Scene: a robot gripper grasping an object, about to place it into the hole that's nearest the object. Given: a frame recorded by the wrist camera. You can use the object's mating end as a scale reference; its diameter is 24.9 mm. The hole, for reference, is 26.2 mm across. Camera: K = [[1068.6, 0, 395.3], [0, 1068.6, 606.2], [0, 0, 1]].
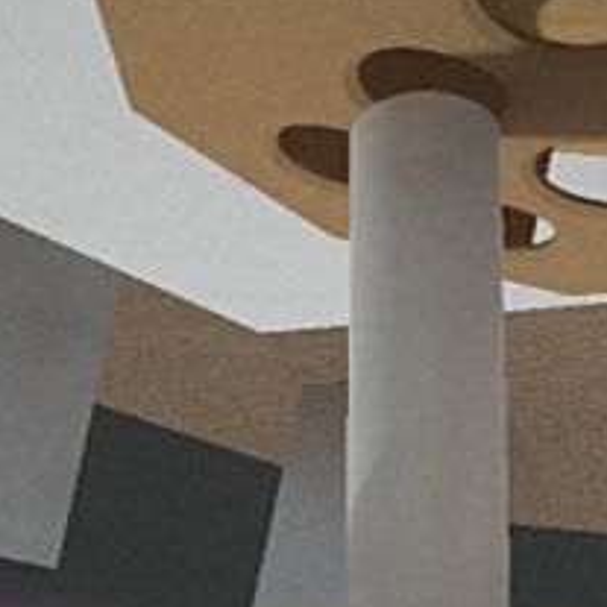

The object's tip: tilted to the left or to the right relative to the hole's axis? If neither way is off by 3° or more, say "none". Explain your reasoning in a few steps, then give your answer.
Tip at [425, 134]
50 mm back along its center line: [426, 422]
If it were straight, that would be at [361, 427]
The difference has a component of 61.8 px to the right
At about 6.2 px/mm, that's 61.8 / 6.2 = 10.0 mm
Its rear end leans asin(10.0 / 50) = 12° that way, so its tip points to the left
Final answer: Left

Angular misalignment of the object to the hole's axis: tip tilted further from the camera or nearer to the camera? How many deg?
9° further
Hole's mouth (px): [431, 100]
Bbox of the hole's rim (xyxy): [355, 54, 508, 139]
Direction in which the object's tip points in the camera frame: [0.00, -0.99, 0.17]
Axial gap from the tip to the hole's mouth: 6.3 mm
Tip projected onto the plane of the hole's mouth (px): [433, 97]
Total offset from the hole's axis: 1.0 mm
